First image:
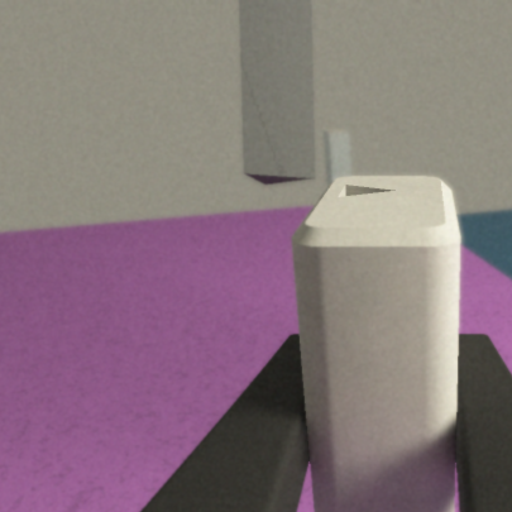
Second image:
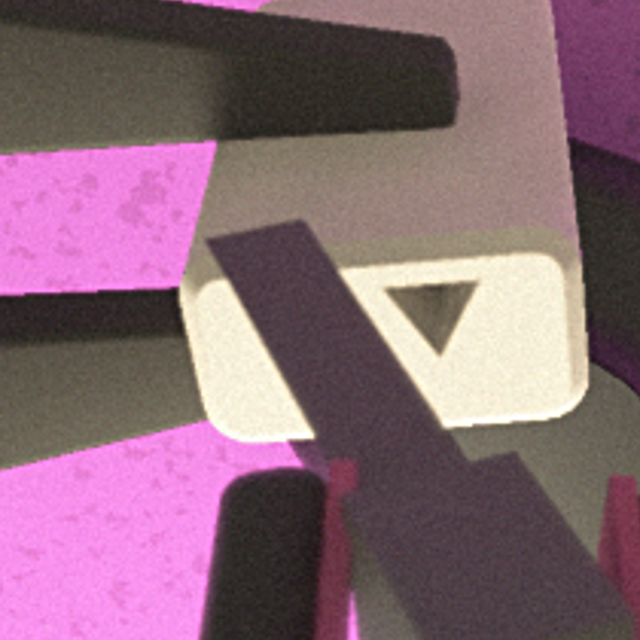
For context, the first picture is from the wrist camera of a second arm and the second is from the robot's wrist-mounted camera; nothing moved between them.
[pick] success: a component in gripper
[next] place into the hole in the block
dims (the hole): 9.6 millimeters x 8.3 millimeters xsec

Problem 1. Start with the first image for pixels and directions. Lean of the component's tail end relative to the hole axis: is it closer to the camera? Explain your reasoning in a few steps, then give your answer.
If it were straight, the component would be seen about 80° from end-on
It's seen about 99° from end-on
Its tail end leans 99 - 80 = 19° farther from the camera, so its tip points closer to the camera
=> No
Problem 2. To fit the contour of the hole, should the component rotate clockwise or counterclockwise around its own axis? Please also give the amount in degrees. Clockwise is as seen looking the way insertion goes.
2° counterclockwise
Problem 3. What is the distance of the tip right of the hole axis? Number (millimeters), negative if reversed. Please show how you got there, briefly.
Tip at (275,179), hole at (359,190)
Gap along the axis ≈ 4.5 mm
Pushed straight in, it lands at (278,213)
Its miss has a component of 82.4 px left
Scale that way ≈ 7.01 px/mm
Offset = 82.4 / 7.01 = 11.8 mm
=> -11.8
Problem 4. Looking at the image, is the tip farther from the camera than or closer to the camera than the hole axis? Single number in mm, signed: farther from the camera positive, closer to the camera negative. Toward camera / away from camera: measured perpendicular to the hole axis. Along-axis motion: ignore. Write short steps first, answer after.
The first image: tip at (275,179), hole at (359,190)
The second image: tip at (257,255), hole at (434,309)
Let g be the gap along the axis, d the offset away from the first image's camera, and s the offset to the right in the first image
s ≈ -11.7 mm
In the first image it looks 1.6 mm out along the axis: 0.98 g + 0.2 d + 0.01 s = 1.6
In the second image it looks -16.1 mm across the axis (right is positive): 0.96 d + 0.29 s = -16.1
Solving: g = 4.5 mm, d = -13.2 mm
=> -13.2
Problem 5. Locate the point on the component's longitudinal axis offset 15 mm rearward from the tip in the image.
(272,62)
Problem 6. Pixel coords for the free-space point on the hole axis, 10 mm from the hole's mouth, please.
(357,123)
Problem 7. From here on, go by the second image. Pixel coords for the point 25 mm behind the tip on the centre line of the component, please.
(334,381)
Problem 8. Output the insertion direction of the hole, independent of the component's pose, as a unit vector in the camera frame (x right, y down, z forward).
[-0.03, -0.62, 0.79]
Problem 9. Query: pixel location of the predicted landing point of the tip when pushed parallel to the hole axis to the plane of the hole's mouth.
(262,233)
